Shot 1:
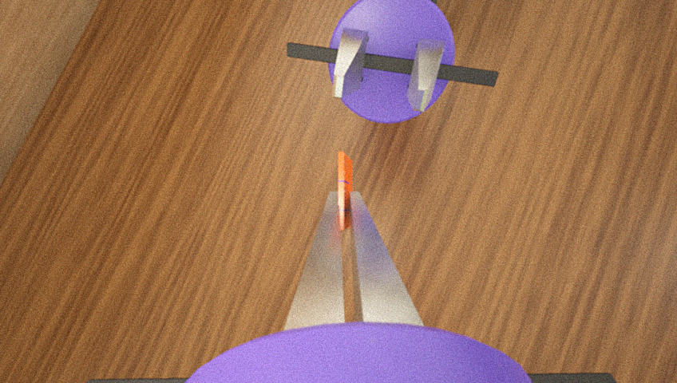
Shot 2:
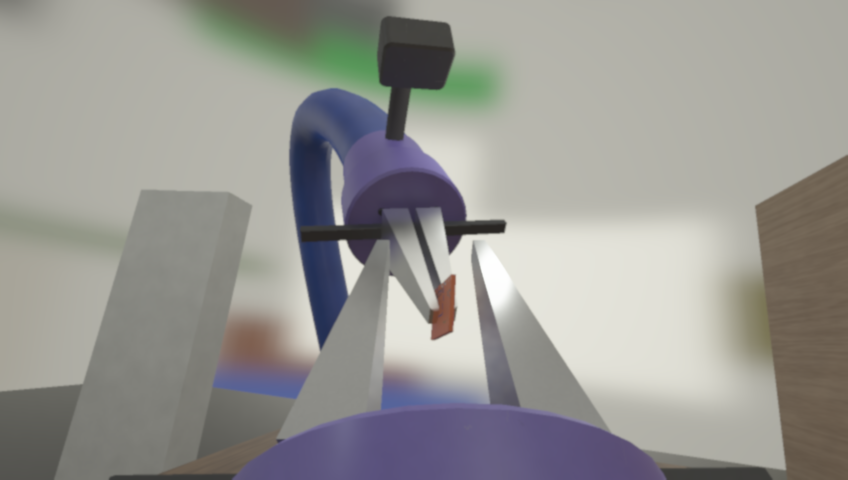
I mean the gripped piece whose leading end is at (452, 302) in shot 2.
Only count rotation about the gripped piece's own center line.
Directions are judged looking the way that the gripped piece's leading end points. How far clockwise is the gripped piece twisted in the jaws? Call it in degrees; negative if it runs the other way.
-12
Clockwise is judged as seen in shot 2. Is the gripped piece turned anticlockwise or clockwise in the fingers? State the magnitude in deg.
Clockwise, 12 degrees
